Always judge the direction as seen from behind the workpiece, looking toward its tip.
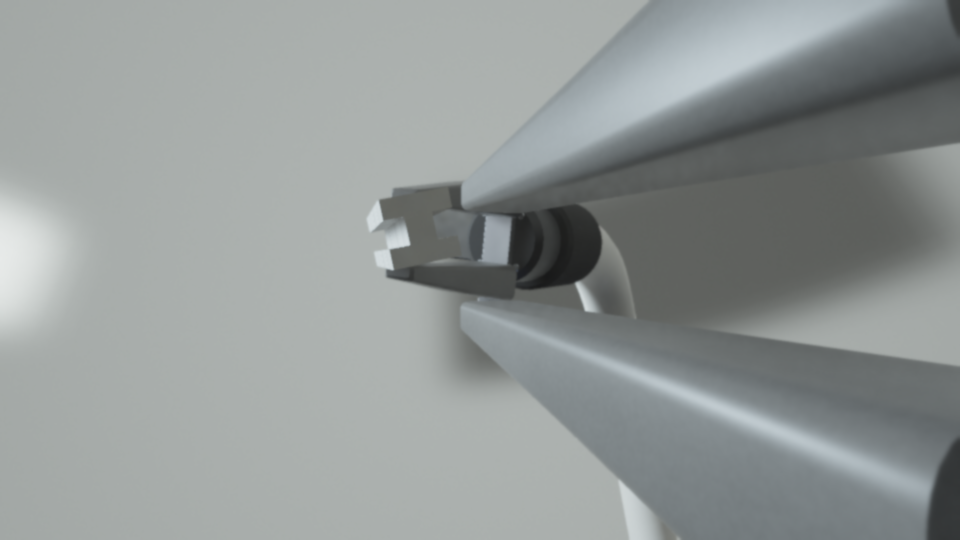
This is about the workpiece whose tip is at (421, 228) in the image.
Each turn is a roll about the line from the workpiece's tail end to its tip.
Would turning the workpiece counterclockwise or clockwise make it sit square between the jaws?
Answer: Counterclockwise
